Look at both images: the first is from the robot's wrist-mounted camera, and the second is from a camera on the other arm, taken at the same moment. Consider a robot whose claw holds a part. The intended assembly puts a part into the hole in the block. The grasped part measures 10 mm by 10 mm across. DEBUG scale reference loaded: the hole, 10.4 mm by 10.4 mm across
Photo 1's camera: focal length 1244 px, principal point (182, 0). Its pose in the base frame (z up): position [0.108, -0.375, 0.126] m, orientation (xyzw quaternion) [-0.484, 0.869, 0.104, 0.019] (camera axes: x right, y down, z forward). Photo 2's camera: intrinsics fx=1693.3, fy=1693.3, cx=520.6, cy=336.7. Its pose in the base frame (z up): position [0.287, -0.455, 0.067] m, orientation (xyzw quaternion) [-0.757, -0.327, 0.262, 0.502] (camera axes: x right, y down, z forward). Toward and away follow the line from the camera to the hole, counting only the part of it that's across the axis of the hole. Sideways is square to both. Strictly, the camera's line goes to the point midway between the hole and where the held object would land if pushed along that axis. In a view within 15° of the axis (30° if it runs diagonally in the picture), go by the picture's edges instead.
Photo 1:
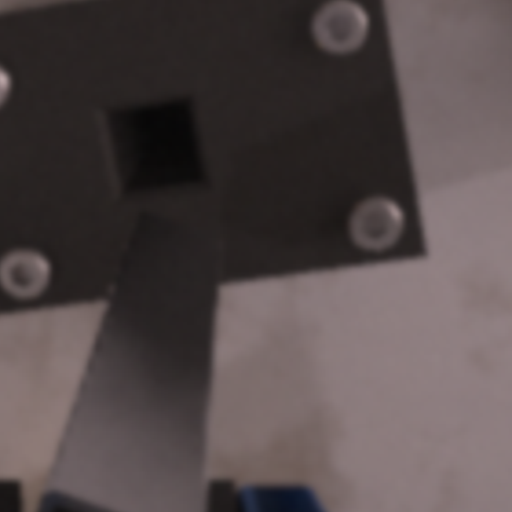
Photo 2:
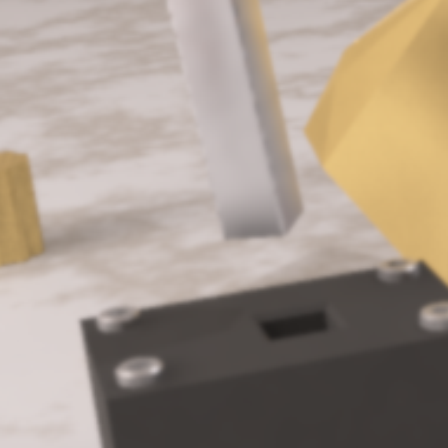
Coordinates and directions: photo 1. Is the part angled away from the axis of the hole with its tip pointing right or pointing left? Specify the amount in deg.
left, 2°

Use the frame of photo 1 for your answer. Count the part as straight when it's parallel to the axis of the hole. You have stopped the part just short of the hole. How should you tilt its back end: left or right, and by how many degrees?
Left, 2°

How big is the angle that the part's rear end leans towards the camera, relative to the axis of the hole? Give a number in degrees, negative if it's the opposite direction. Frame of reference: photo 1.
7

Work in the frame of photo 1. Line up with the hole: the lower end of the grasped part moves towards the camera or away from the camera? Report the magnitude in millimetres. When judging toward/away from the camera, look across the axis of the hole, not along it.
towards, 8 mm

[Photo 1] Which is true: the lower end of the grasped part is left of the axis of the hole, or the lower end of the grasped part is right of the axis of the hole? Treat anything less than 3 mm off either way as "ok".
right

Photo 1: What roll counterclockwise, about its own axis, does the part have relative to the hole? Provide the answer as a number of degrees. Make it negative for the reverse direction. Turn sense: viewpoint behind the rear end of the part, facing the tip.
-30

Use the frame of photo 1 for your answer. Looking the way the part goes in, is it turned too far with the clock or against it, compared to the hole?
With it
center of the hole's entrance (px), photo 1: (153, 149)
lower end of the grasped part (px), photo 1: (167, 266)
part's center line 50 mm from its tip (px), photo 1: (125, 466)
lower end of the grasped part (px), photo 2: (264, 224)
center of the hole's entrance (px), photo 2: (298, 321)
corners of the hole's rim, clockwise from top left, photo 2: (257, 316), (324, 304), (341, 326), (270, 338)
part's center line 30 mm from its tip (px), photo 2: (220, 31)
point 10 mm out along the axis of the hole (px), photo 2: (290, 256)
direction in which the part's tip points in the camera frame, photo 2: [0.14, 0.88, 0.45]
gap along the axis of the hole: 12 mm
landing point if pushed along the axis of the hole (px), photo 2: (274, 302)
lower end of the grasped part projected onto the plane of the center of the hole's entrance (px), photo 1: (182, 228)

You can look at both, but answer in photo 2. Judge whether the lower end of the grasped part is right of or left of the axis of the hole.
left

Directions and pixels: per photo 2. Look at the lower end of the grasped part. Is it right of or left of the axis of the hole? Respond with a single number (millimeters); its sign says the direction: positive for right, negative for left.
-3
